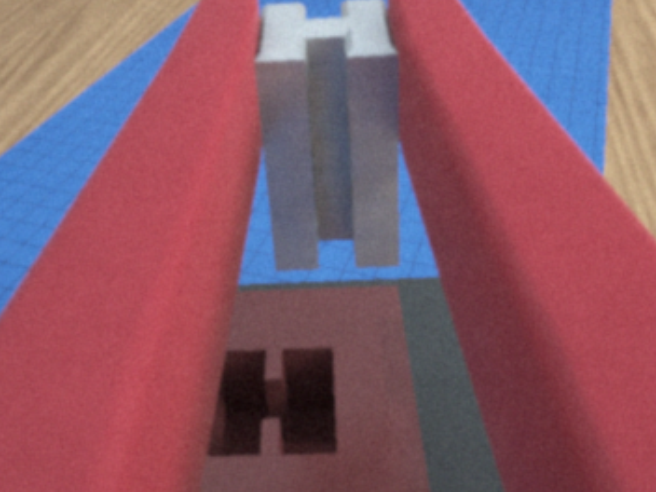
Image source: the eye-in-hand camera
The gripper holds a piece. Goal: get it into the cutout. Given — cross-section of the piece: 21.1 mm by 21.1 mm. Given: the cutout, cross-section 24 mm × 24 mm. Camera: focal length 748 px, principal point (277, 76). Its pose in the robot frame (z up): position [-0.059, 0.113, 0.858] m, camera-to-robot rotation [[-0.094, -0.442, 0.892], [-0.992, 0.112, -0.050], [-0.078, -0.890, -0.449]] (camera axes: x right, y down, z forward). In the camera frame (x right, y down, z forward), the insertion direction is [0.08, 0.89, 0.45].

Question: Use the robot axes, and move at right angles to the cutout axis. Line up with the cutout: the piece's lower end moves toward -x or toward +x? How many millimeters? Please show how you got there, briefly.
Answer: Move to the right ≈ -14.4 mm, along [-0.06, -1.00, 0.00]
Move away from the viewer ≈ -9.3 mm, along [1.00, -0.06, 0.00]
x: -14.4 × -0.06 + -9.3 × 1.0 = -8.4 mm
Final answer: 8.4 mm -x

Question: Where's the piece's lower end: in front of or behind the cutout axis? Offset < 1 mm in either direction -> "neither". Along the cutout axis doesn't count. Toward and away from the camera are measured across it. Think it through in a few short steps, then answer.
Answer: Bottom at (335, 233), cutout at (271, 398)
Gap along the axis ≈ 30.6 mm
Pushed straight in, it lands at (341, 354)
Its miss has a component of 38.3 px away from the viewer
Scale that way ≈ 4.12 px/mm
Offset = 38.3 / 4.12 = 9.3 mm
Final answer: Behind

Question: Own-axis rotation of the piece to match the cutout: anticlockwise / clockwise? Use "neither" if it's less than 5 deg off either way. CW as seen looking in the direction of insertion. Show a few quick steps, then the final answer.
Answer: Across its bottom, its midline runs from (283, 235) to (387, 231)
Matched to the cutout, that would run from (283, 235) to (387, 231)
So it's rolled about 0°
Final answer: neither

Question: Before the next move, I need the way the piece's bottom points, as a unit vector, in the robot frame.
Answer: [0.00, 0.00, -1.00]

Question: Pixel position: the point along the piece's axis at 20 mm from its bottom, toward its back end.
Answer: (330, 140)

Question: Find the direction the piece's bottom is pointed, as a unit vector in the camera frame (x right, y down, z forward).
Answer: [0.08, 0.89, 0.45]

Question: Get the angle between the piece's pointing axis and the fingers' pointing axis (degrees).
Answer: 91

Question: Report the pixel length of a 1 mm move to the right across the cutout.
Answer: 5.2

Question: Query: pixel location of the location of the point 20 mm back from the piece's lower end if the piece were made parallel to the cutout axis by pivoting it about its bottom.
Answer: (330, 140)

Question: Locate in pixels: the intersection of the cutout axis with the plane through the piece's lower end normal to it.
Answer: (257, 274)
